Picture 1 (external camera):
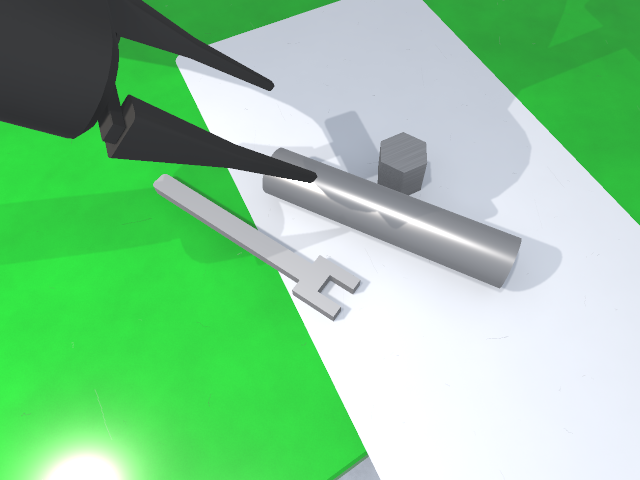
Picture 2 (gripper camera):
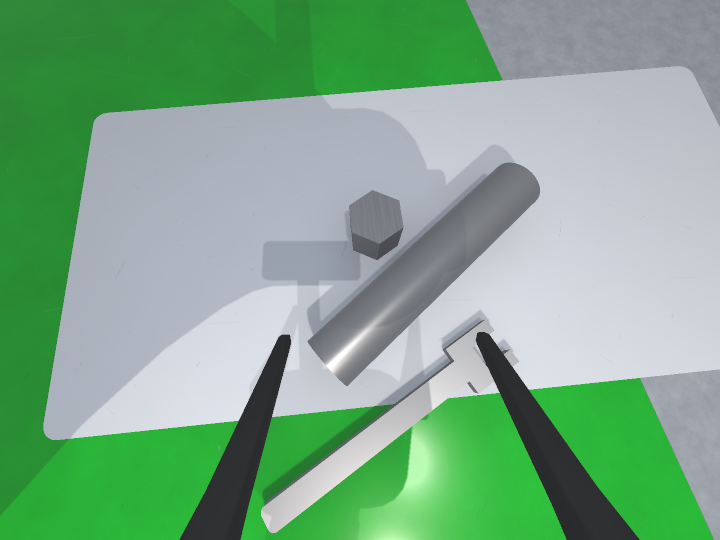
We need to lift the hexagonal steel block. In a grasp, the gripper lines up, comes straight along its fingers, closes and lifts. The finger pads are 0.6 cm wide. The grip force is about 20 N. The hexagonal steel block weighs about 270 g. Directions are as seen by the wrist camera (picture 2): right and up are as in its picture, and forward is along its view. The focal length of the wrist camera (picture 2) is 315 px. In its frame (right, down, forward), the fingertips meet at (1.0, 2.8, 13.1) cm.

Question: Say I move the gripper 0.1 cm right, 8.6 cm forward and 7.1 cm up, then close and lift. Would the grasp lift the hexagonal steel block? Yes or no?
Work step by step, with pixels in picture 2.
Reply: Open fingertips: (319, 208) and (431, 207)
Their height above the table: 2.9 cm
Way in: clear.
The fingers overlap it by 1.1 cm from their tips.
Width at the pads: 3.4 cm
Once gripped, the pads press on it head-on.
Weight: about 270 g
Center of mass: (374, 226)
The pads can hold that.
Answer: Yes
